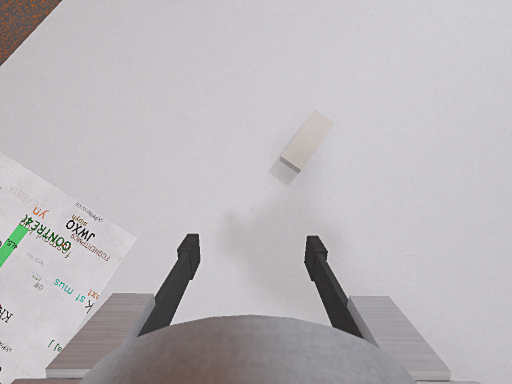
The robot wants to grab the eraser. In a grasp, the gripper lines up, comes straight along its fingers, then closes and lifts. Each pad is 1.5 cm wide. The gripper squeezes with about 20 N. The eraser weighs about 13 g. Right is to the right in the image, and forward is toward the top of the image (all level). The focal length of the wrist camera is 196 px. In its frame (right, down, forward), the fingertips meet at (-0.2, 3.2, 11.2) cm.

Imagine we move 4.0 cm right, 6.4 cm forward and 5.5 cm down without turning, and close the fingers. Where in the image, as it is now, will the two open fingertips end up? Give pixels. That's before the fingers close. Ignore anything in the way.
(264, 165) and (331, 167)

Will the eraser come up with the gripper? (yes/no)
no

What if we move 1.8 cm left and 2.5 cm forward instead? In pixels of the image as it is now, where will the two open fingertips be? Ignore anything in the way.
(171, 203) and (273, 205)

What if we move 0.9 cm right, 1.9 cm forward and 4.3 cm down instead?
(227, 215) and (302, 216)

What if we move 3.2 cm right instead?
(257, 247) and (361, 249)

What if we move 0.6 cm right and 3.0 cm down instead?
(219, 242) and (302, 243)

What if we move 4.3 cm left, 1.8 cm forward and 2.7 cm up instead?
(87, 213) and (222, 215)

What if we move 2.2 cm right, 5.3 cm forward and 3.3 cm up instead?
(234, 134) and (368, 137)

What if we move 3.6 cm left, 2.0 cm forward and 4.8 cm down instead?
(172, 215) and (245, 216)
